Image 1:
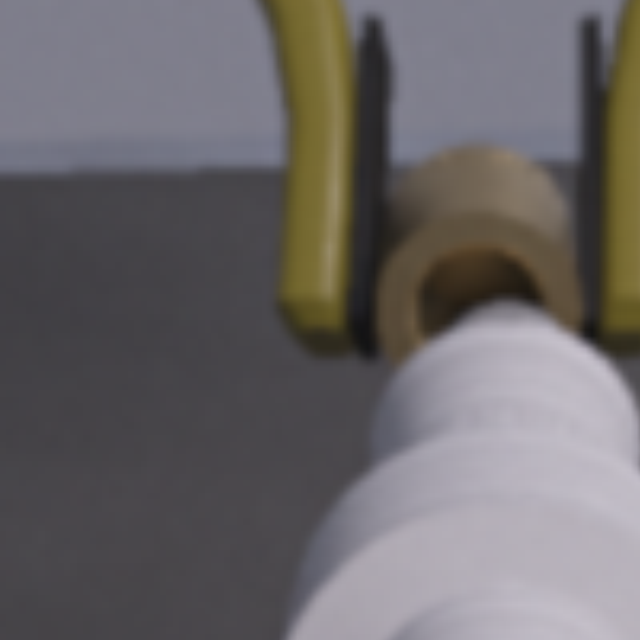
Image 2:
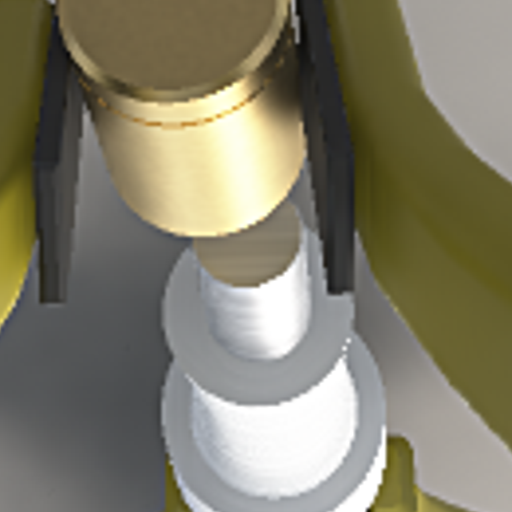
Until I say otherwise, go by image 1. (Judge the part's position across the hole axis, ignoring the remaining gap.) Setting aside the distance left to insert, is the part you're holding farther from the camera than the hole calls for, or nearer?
Nearer

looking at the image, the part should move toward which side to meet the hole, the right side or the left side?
the left side

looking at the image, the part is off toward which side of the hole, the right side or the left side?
the right side
